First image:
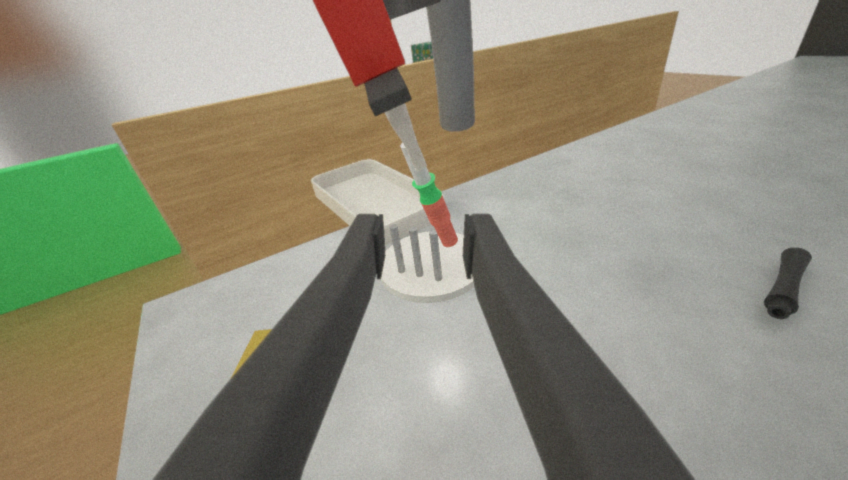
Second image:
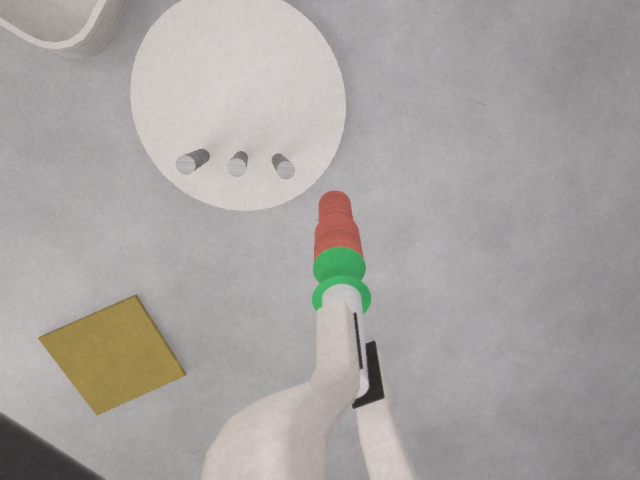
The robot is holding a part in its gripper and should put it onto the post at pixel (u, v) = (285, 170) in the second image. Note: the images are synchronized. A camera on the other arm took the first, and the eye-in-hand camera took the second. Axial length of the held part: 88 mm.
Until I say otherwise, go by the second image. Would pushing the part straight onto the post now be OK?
No. Tilt the part's back end 9 degrees right and 15 degrees up in the image, pivoting on its leading end. Shift the part 19 mm left and 14 mm up in the image. Then slide it straight on.
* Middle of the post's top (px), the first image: (433, 232)
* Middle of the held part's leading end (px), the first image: (450, 241)
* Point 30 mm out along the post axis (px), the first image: (429, 199)
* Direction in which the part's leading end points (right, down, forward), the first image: [0.34, 0.67, 0.66]
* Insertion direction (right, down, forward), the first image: [0.11, 0.83, 0.55]
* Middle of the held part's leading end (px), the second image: (334, 204)
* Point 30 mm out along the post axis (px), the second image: (293, 179)
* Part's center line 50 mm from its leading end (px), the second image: (339, 277)
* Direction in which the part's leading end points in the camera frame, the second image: [0.00, -0.51, 0.86]
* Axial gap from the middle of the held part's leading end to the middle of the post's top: 3 mm
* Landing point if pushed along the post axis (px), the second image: (333, 203)
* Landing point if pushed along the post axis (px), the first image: (450, 244)
